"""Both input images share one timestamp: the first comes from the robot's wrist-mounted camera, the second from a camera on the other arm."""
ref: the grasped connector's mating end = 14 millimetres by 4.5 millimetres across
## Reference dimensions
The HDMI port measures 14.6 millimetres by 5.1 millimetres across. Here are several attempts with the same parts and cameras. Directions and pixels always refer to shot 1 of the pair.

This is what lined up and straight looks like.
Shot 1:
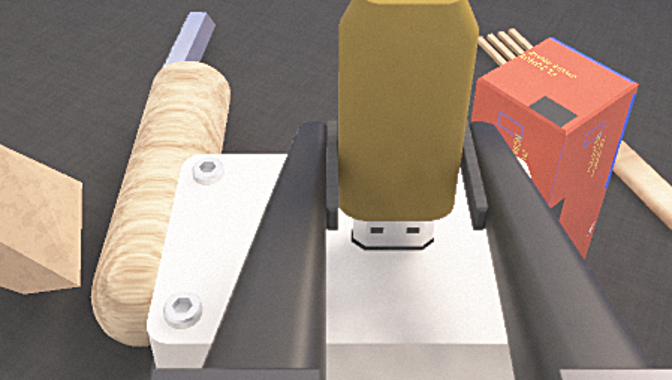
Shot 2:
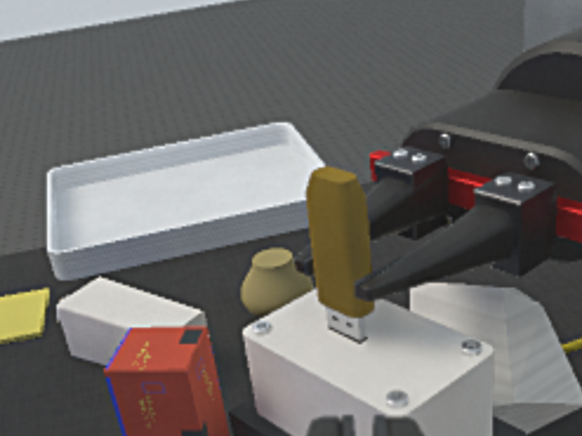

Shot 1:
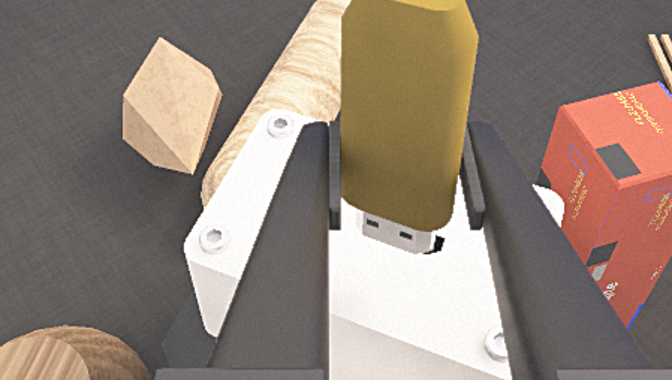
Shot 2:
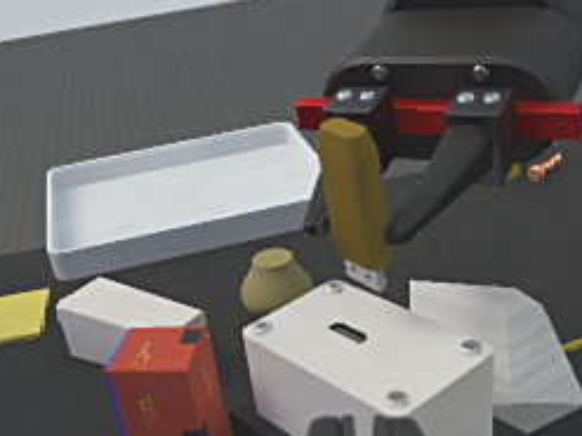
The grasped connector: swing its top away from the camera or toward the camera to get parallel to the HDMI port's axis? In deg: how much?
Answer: Toward, 8 degrees
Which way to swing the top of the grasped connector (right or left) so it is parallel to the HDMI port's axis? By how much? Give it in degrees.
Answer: Right, 1 degree
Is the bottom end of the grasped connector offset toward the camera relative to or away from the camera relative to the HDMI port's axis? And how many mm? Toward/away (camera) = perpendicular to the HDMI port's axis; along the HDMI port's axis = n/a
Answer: Toward, 9.2 mm
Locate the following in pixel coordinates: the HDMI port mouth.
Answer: (406, 236)
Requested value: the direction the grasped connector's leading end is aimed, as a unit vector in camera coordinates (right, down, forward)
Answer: [0.00, 0.81, 0.58]

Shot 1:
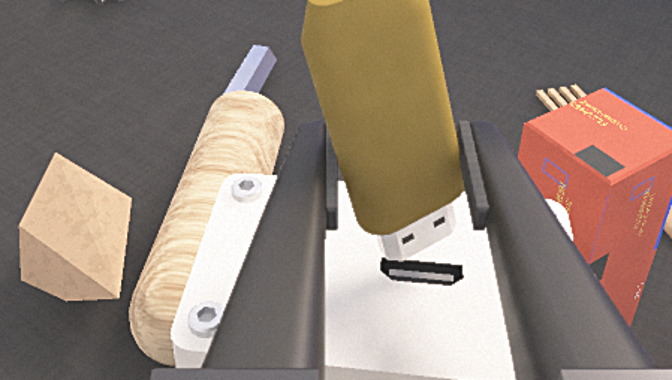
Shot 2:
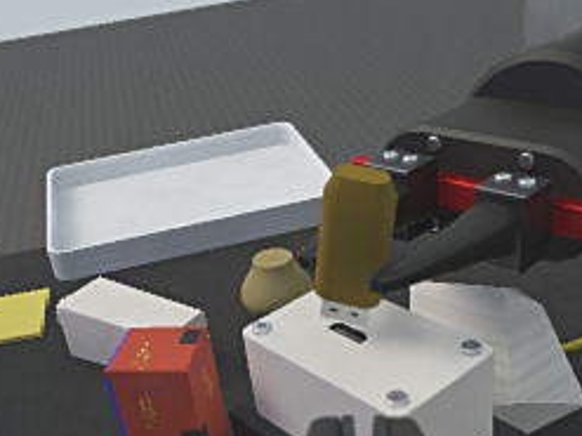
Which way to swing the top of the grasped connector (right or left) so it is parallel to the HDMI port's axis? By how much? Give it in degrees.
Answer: Right, 15 degrees
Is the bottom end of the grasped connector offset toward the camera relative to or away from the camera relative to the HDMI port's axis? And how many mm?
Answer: Away, 1.5 mm
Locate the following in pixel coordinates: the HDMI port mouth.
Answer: (421, 271)
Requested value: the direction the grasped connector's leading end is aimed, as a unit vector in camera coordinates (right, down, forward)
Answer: [0.24, 0.84, 0.48]
